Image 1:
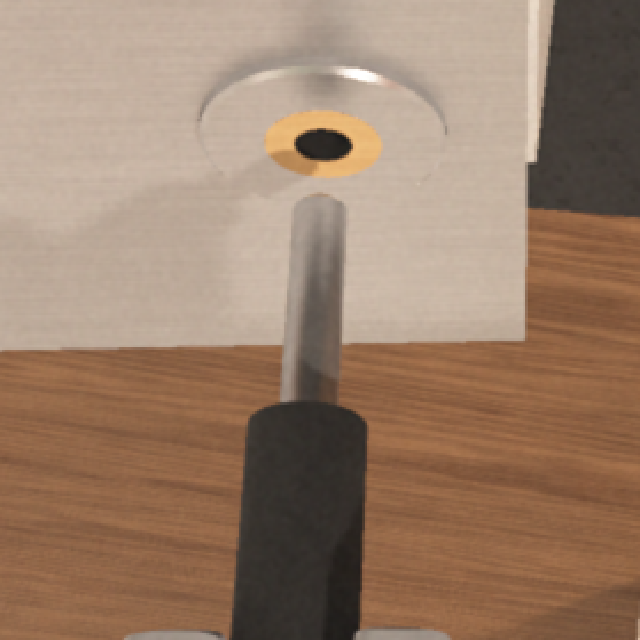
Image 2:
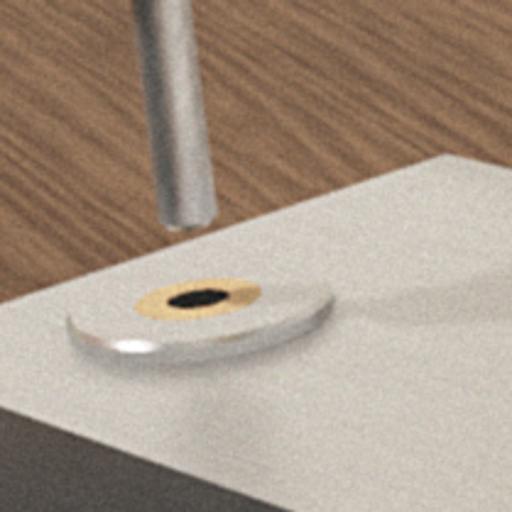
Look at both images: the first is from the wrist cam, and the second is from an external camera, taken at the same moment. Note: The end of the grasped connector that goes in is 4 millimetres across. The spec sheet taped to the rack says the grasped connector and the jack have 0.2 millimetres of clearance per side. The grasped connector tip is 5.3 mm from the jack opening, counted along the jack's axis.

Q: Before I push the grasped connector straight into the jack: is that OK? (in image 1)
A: Yes. It's lined up and straight, so push it straight in.
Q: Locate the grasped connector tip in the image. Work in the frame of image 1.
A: [321, 203]
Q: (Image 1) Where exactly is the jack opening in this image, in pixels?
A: [323, 144]
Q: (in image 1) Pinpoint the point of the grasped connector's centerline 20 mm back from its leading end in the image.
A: [306, 454]
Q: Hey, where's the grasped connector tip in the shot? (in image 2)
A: [188, 225]
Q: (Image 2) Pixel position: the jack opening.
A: [198, 299]
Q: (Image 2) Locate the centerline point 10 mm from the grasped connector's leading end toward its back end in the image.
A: [170, 81]
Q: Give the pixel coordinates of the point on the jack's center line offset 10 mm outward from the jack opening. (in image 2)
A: [179, 157]
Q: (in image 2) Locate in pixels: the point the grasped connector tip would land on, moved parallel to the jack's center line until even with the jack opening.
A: [198, 299]
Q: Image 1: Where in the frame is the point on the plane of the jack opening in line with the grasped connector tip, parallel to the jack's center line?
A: [323, 145]
